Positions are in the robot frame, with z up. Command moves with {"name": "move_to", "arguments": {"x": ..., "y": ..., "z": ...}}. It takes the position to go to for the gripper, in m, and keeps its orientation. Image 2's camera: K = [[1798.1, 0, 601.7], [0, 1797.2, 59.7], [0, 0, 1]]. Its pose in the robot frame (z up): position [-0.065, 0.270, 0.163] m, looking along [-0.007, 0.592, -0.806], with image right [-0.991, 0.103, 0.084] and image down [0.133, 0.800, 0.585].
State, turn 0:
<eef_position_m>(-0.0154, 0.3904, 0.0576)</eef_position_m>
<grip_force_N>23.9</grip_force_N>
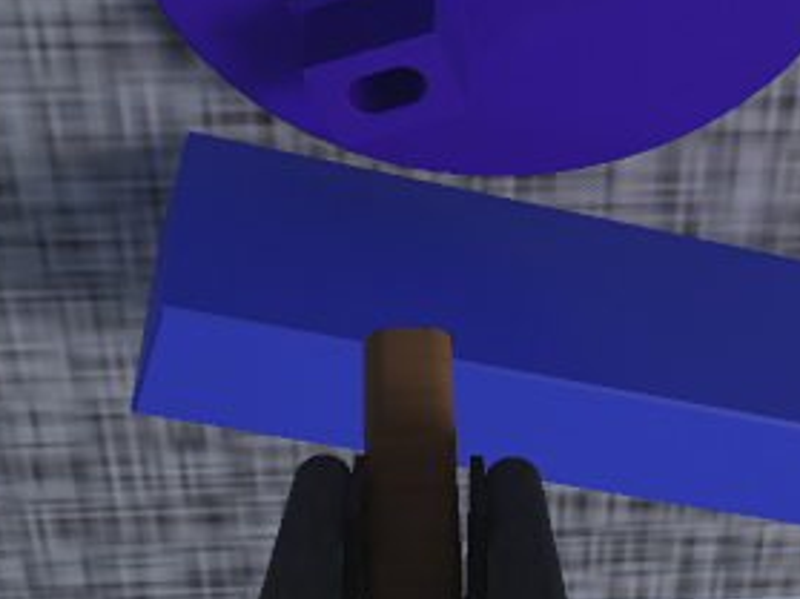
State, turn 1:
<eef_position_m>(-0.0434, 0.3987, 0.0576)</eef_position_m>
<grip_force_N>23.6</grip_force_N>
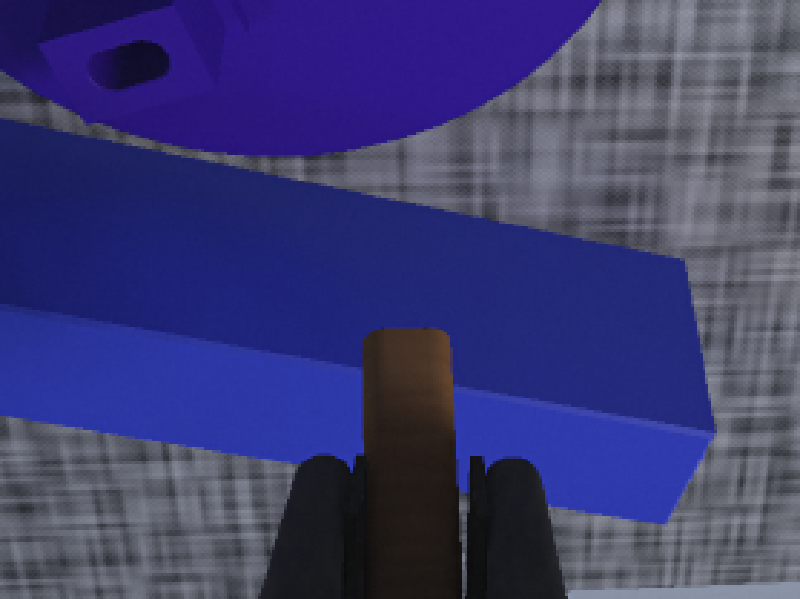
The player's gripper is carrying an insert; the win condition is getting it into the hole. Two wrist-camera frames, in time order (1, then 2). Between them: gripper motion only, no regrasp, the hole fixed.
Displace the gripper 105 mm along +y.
{"name": "move_to", "arguments": {"x": -0.0434, "y": 0.5037, "z": 0.0576}}
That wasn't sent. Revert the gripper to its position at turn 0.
{"name": "move_to", "arguments": {"x": -0.0154, "y": 0.3904, "z": 0.0576}}
